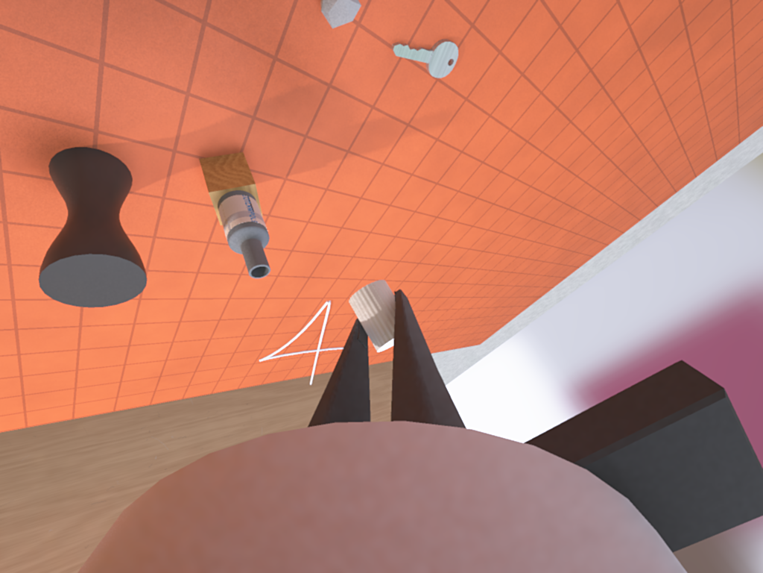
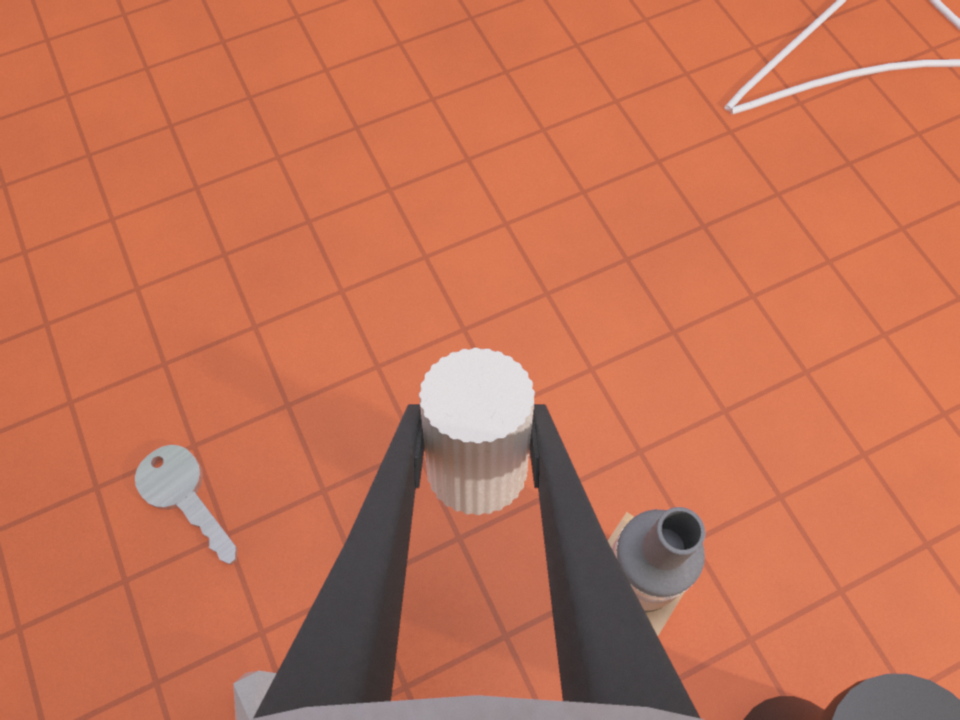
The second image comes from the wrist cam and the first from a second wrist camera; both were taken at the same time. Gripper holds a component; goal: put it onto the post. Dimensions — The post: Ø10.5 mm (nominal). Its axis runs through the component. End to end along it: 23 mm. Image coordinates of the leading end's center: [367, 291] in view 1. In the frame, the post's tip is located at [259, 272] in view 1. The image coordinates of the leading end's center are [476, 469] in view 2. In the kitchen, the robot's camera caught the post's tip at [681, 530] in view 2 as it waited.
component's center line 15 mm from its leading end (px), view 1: [386, 323]
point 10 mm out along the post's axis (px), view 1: [265, 287]
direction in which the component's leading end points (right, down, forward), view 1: [-0.50, -0.82, 0.28]
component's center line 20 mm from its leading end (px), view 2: [476, 404]
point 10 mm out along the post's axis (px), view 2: [691, 519]
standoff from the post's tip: 44.3 mm
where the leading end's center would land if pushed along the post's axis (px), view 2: [477, 530]
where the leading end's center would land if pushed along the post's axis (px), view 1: [329, 217]
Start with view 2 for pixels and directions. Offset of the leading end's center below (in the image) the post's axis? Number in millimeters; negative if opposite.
-0.1
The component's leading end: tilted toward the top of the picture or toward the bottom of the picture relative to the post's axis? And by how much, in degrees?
down, 12°
